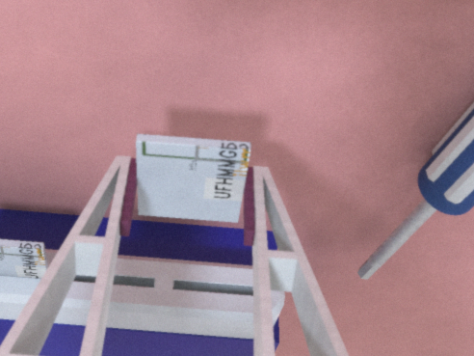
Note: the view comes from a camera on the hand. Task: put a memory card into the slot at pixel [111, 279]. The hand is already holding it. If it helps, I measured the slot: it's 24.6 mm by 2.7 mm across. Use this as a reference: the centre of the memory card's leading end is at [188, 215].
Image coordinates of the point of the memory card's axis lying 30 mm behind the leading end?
[193, 146]

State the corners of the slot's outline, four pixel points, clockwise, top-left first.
[69, 271], [154, 278], [154, 287], [68, 280]

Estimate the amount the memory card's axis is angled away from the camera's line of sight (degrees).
28°

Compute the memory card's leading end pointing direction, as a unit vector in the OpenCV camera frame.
[-0.02, 0.63, 0.78]

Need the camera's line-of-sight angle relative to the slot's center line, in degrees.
22°

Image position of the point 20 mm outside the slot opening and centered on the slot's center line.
[111, 250]

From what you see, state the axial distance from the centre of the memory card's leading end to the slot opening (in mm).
44.5 mm

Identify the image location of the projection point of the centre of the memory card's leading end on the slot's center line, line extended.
[110, 207]

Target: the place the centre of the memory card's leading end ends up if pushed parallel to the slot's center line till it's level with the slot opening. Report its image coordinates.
[176, 285]

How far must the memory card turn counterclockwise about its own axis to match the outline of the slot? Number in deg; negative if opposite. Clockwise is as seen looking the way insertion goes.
1

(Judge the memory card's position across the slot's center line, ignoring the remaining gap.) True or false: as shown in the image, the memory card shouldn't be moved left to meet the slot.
False

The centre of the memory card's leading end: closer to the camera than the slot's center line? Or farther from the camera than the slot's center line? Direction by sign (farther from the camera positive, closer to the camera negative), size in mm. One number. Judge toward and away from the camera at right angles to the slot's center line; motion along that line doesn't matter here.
-0.4

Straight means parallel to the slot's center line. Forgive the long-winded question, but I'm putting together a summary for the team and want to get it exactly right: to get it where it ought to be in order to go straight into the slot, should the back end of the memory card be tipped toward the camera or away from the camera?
Toward

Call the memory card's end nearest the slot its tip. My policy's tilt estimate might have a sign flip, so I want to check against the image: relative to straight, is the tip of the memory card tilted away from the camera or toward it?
The tip is tilted toward the camera.

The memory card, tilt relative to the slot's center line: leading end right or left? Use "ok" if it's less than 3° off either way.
ok

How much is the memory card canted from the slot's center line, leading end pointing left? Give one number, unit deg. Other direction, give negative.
-2
